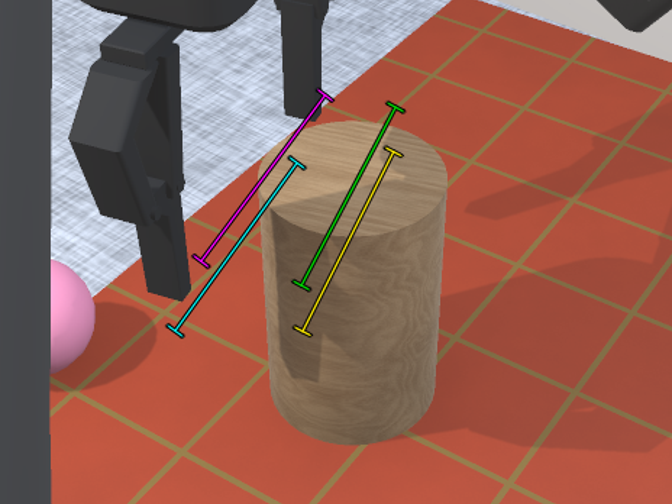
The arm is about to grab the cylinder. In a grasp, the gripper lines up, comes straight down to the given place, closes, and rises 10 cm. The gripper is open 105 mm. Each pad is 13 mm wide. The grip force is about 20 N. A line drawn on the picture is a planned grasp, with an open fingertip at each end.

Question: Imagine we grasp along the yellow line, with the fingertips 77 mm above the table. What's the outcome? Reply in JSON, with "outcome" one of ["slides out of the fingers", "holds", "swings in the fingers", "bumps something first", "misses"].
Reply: {"outcome": "holds"}
